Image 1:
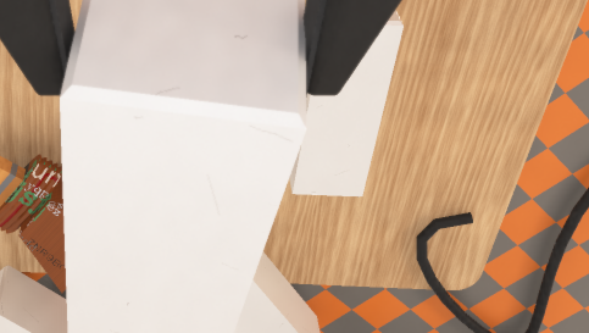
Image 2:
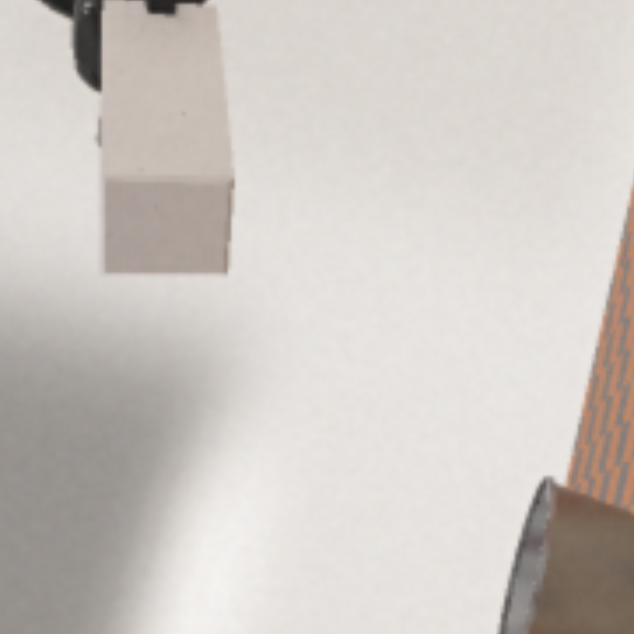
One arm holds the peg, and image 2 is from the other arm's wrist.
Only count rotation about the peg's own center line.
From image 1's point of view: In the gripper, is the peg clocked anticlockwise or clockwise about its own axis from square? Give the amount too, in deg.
Clockwise, 5°
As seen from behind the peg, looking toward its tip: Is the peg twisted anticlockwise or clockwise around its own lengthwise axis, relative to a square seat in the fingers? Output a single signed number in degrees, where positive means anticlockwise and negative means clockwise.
-5
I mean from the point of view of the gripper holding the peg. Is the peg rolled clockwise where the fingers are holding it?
Yes
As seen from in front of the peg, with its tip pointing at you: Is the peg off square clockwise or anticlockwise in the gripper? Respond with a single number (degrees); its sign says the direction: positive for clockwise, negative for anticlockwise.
-5
